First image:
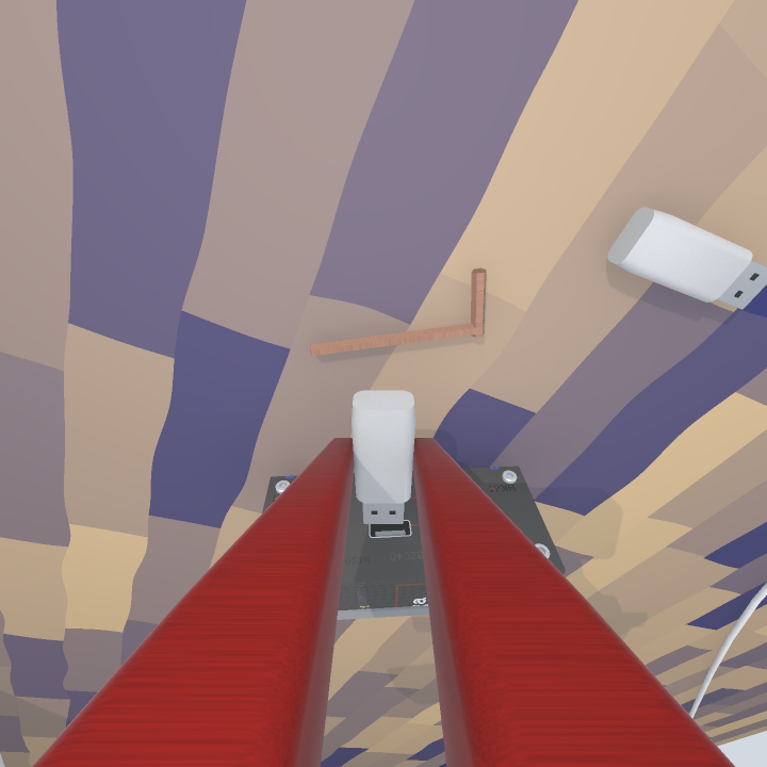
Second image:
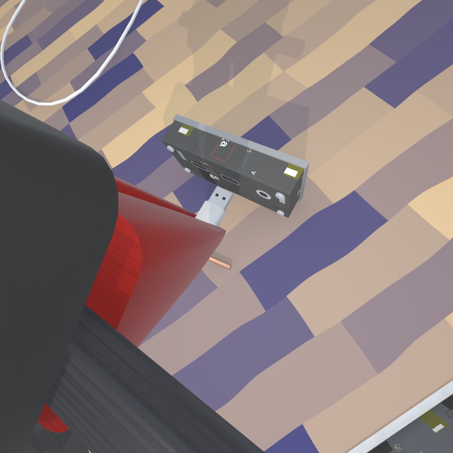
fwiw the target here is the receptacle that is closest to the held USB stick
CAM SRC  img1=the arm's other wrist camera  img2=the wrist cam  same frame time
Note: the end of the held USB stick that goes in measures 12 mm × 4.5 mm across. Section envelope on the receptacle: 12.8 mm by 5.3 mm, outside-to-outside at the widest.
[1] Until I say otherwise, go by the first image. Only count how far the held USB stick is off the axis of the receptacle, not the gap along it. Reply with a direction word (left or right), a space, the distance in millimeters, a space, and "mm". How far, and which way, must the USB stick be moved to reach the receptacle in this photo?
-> right 2.1 mm
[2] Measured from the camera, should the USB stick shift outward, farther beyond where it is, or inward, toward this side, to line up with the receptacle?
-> Outward
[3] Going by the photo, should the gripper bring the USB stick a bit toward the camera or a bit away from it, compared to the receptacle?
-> A bit away from the camera, 1.9 mm.
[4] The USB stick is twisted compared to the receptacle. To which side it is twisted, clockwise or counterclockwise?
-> Clockwise
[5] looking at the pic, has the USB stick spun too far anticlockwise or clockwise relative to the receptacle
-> clockwise
